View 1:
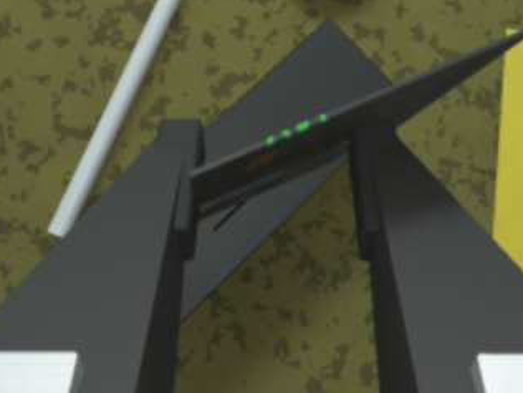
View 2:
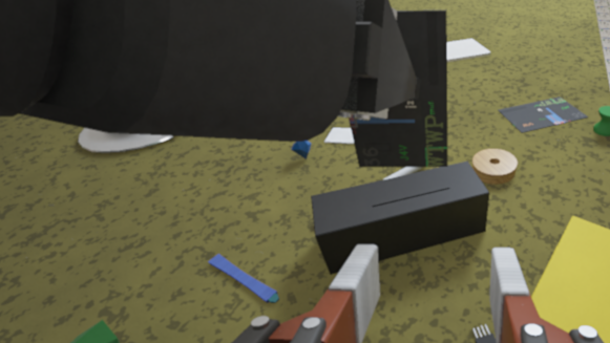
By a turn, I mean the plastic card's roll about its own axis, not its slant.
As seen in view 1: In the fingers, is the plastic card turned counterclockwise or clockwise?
counterclockwise
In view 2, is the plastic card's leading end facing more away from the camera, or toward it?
away
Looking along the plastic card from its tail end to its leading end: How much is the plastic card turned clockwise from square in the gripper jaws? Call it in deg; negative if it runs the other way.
-24.5
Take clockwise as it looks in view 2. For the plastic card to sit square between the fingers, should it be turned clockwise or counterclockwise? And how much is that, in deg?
24.5° clockwise
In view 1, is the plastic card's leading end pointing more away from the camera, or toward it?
away
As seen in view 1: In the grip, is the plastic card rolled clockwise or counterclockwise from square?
counterclockwise
